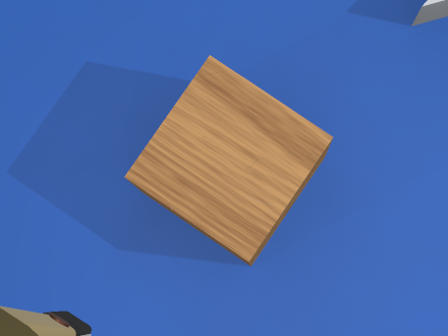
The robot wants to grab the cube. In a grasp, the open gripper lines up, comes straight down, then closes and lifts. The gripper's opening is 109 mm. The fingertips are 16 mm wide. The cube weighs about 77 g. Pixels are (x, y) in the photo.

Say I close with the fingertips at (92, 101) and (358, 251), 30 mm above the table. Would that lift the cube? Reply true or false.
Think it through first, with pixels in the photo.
Way in: clear.
The fingers overlap it by 21 mm from their tips.
Width at the pads: 51 mm
Once gripped, the pads press on it about 5° from head-on.
Weight: about 77 g
Center of mass: (231, 166), 5 mm horizontally from the middle of where it's gripped
The pads can hold that.
Answer: true
